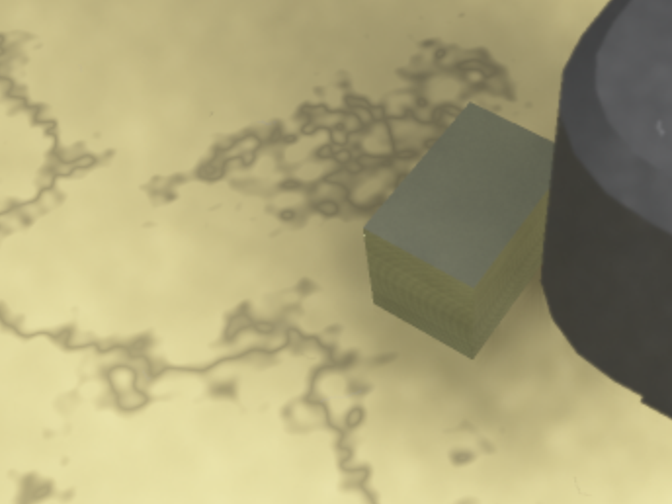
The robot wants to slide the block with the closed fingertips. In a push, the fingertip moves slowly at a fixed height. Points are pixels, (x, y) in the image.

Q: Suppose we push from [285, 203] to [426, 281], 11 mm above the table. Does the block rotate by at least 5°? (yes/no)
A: yes
